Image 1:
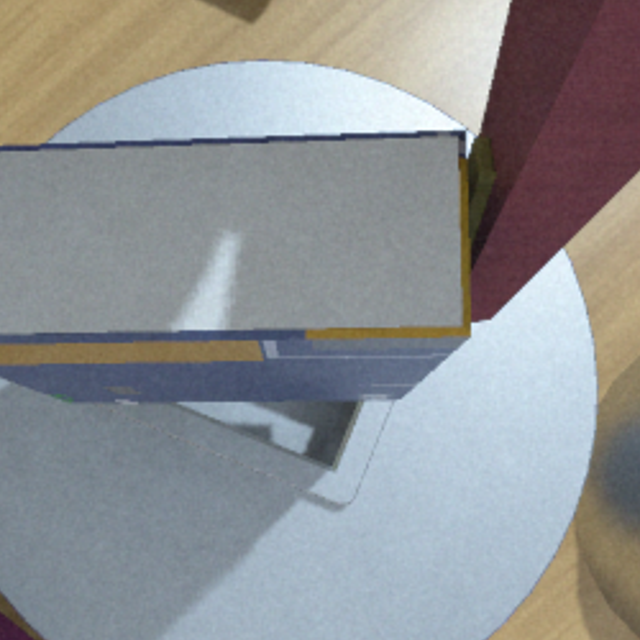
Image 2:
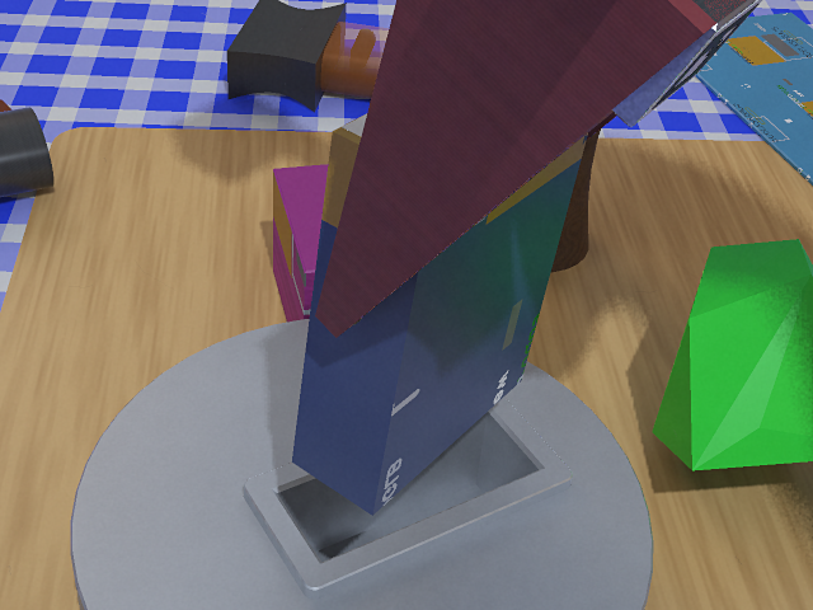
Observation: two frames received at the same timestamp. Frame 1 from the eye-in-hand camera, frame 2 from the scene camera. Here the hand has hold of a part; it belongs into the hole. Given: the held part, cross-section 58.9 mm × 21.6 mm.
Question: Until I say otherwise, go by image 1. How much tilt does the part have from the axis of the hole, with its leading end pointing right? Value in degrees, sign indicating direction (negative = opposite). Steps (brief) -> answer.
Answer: Leading end at (233, 342)
50 mm back along its center line: (209, 292)
If it were straight, that would be at (239, 304)
The difference has a component of 30.0 px left
At about 7.49 px/mm, that's 30.0 / 7.49 = 4.0 mm
Its top leans asin(4.0 / 50) = 5° that way, so its leading end points right
So: 5

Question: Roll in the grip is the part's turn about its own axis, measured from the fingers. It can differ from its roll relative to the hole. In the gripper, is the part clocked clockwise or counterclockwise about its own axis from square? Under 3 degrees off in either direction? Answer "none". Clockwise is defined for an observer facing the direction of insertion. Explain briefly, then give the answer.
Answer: Across its leading end, its midline runs from (75, 345) to (396, 339)
Square in the fingers, that would run from (75, 345) to (396, 339)
So it's rolled about 0°
So: none

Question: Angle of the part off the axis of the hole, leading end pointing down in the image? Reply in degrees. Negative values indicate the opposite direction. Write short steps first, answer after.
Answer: Leading end at (233, 342)
50 mm back along its center line: (209, 292)
If it were straight, that would be at (239, 304)
The difference has a component of 12.9 px up in the image
At about 7.45 px/mm, that's 12.9 / 7.45 = 1.7 mm
Its top leans asin(1.7 / 50) = 2° that way, so its leading end points down in the image
So: 2

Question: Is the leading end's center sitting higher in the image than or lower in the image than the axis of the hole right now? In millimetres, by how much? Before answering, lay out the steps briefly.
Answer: Leading end at (233, 342), hole at (215, 358)
Gap along the axis ≈ 22.3 mm
Pushed straight in, it lands at (231, 353)
Its miss has a component of 4.6 px up in the image
Scale that way ≈ 4.95 px/mm
Offset = 4.6 / 4.95 = 0.9 mm
So: higher, 0.9 mm

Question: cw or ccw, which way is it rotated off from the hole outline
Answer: ccw

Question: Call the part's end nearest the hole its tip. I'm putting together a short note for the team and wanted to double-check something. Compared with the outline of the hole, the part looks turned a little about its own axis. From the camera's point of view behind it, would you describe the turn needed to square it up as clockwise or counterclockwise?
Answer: Clockwise

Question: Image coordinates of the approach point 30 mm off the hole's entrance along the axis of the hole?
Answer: (215, 343)

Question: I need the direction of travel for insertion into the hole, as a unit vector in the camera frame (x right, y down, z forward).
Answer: [0.01, 0.04, 1.00]

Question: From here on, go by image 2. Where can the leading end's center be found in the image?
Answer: (413, 421)

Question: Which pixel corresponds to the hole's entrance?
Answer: (411, 478)

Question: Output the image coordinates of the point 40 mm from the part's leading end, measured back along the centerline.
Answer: (441, 279)

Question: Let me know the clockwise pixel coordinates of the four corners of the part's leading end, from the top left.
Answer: (295, 466), (448, 344), (516, 382), (369, 515)

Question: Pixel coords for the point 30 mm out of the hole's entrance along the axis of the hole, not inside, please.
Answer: (420, 387)

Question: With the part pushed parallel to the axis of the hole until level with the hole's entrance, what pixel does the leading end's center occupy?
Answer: (406, 488)
